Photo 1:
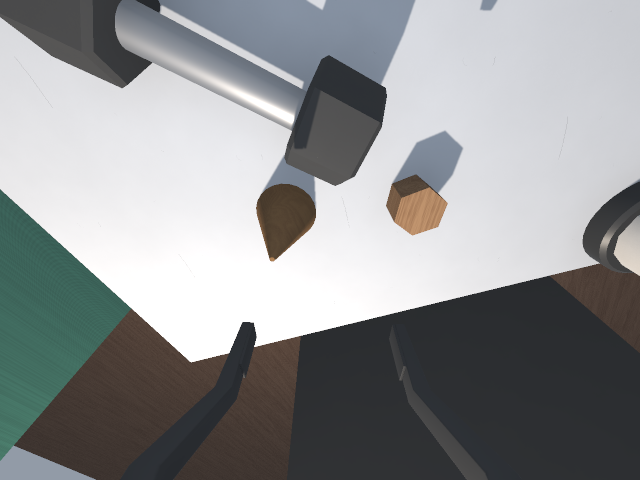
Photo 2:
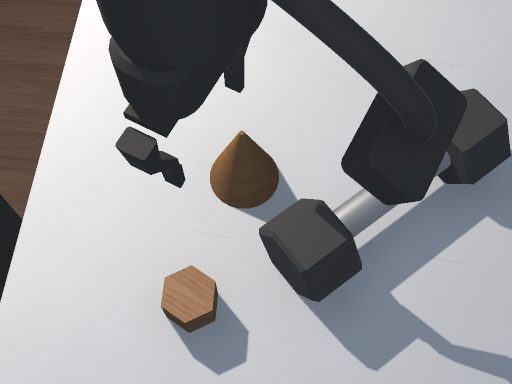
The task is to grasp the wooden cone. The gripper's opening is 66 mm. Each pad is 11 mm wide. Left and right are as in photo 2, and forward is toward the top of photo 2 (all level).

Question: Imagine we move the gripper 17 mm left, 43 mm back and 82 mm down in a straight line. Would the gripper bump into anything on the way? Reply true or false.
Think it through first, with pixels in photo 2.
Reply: Path of the gripper's tip: (205, 132) to (188, 246)
Height above the table: 123 mm to 41 mm
Nothing is in the way.
Answer: false
